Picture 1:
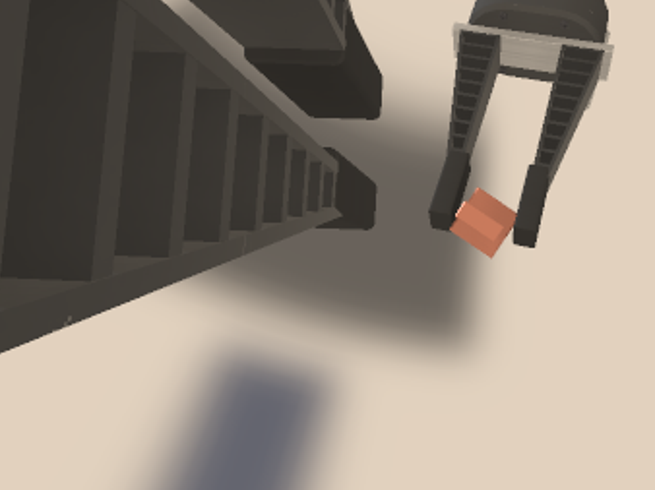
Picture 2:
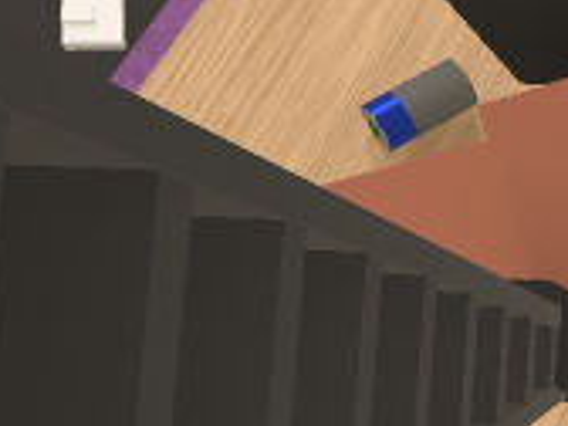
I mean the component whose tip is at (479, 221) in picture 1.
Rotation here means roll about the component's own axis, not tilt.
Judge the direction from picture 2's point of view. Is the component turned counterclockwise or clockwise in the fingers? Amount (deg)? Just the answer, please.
counterclockwise, 23°
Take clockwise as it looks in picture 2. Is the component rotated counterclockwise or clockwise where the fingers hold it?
counterclockwise
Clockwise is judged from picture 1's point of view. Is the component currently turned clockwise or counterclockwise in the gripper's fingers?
clockwise
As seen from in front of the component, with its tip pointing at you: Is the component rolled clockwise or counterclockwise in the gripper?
clockwise
